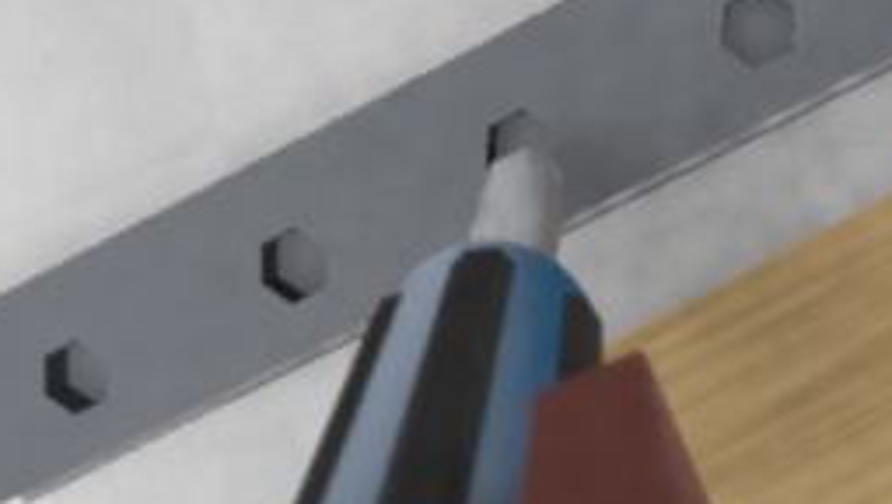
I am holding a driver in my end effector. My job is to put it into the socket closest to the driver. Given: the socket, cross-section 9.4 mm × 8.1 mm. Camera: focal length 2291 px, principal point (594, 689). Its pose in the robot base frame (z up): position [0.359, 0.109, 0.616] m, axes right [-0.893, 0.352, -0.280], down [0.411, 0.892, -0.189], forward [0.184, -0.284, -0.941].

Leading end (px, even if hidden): (526, 186)
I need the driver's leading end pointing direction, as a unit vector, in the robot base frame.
[0.00, -0.61, -0.79]
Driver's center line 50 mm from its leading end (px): (502, 297)
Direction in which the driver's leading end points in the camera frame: [0.01, -0.39, 0.92]
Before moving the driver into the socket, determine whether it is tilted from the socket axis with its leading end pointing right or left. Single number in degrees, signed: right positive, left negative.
-4
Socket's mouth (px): (520, 149)
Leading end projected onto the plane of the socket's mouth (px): (552, 173)
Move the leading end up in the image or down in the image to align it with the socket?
Up
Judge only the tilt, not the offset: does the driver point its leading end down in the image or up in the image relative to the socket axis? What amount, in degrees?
Up, 8°
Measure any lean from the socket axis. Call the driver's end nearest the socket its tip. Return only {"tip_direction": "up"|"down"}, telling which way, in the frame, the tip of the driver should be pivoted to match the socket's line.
{"tip_direction": "down"}
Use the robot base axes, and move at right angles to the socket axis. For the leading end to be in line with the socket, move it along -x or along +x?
+x
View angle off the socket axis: 7°
